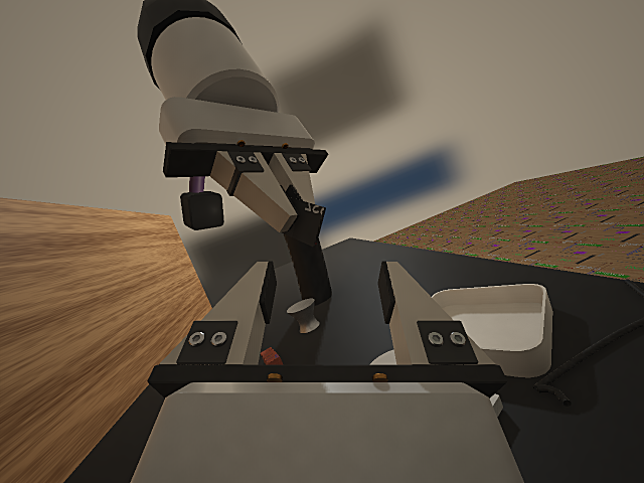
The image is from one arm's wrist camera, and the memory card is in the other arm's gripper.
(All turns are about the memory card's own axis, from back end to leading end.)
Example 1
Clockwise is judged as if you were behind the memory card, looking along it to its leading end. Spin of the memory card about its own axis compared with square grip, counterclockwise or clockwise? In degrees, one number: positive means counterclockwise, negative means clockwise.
16
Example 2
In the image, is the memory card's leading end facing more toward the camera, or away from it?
toward
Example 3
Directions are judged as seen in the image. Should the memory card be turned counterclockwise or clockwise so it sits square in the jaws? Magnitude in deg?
counterclockwise, 16 degrees
